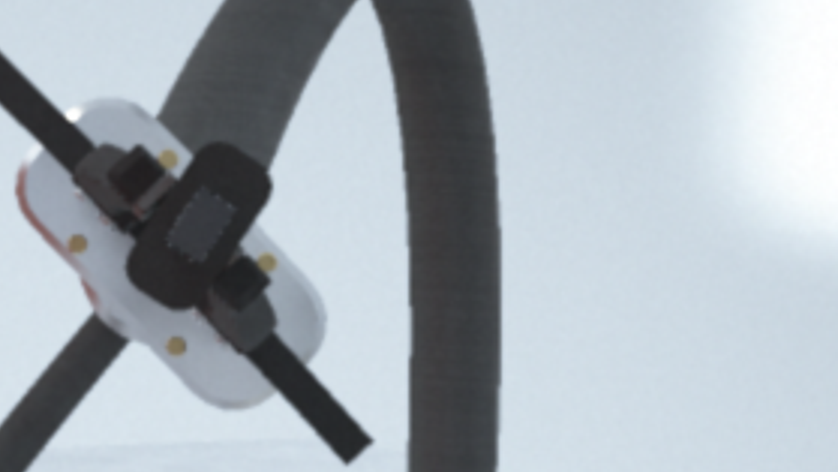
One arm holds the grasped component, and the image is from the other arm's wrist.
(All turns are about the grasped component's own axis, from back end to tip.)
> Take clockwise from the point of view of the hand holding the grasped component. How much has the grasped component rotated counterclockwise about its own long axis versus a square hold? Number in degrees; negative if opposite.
-13
